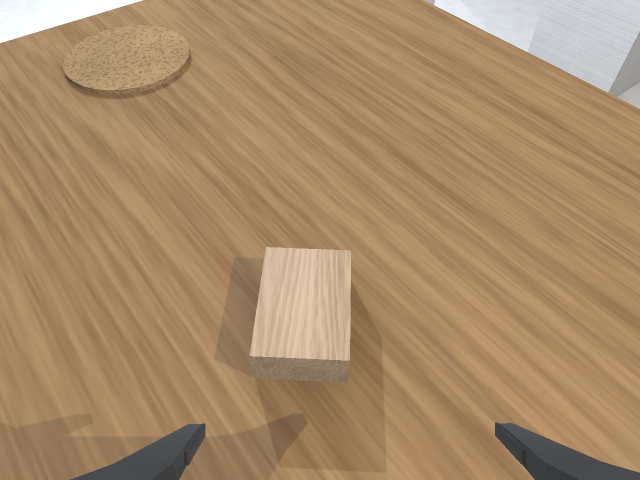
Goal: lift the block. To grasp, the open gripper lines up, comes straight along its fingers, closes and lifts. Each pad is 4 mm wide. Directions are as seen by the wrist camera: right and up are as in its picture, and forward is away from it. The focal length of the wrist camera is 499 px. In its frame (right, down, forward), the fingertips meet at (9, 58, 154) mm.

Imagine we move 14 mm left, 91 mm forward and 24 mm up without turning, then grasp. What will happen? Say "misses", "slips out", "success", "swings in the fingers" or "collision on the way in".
success
